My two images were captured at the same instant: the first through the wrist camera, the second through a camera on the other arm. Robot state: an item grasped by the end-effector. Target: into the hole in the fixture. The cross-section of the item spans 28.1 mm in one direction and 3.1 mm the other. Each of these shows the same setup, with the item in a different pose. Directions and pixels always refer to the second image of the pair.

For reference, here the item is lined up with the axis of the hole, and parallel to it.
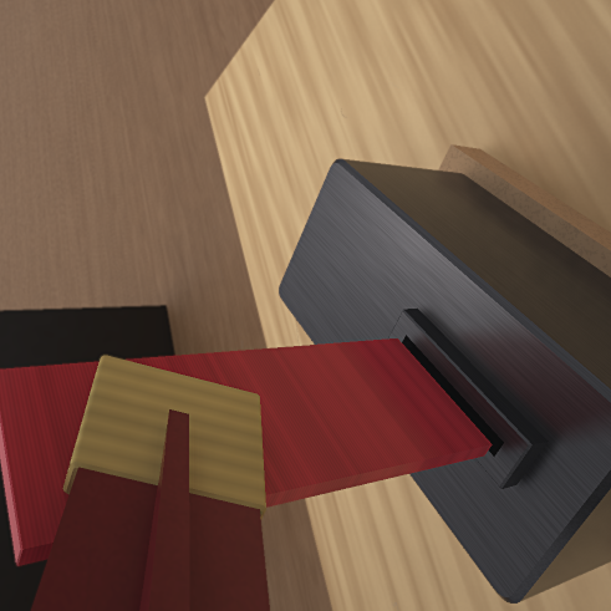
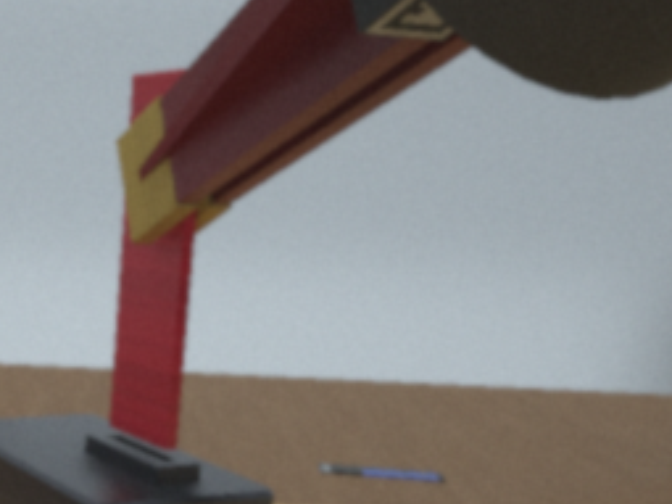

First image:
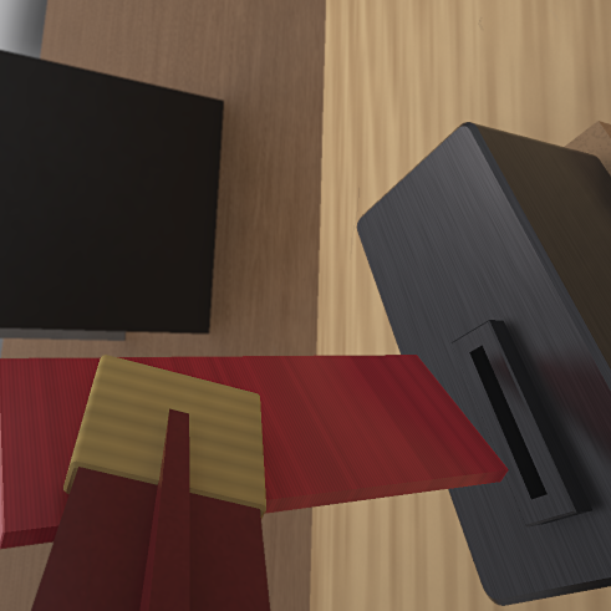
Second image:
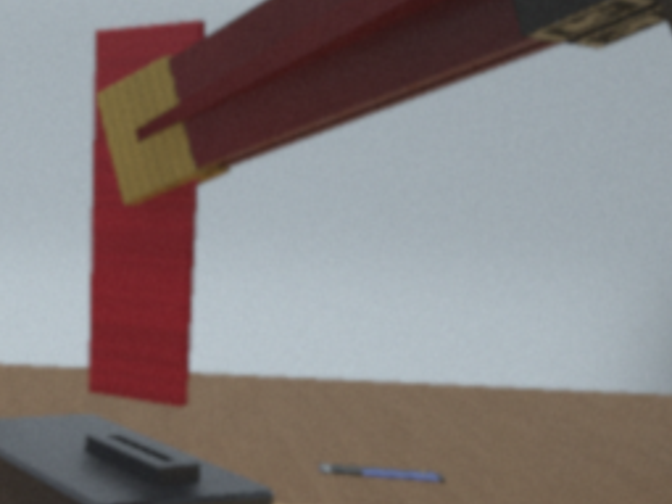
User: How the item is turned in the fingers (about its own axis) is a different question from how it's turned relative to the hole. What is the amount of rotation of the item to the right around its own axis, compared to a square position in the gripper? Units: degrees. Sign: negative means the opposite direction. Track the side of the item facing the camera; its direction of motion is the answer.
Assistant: 0
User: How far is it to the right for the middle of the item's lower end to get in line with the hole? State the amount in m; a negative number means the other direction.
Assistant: 0.0019
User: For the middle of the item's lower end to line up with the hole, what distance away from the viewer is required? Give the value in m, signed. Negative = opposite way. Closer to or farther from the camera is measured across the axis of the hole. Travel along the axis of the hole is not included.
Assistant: -0.0010
